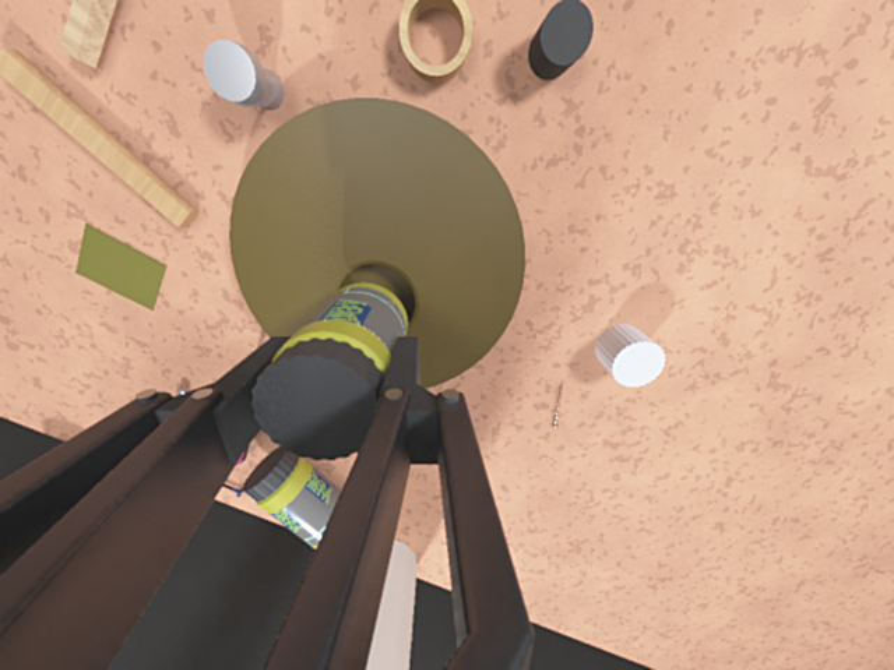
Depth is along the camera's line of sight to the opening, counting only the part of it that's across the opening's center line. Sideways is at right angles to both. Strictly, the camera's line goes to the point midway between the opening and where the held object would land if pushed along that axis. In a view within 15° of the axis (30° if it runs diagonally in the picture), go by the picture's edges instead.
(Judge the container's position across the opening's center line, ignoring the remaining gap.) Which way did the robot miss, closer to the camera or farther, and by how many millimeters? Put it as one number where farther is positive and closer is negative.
+1.3 mm
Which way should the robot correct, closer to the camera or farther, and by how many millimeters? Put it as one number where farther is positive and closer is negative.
-1.3 mm
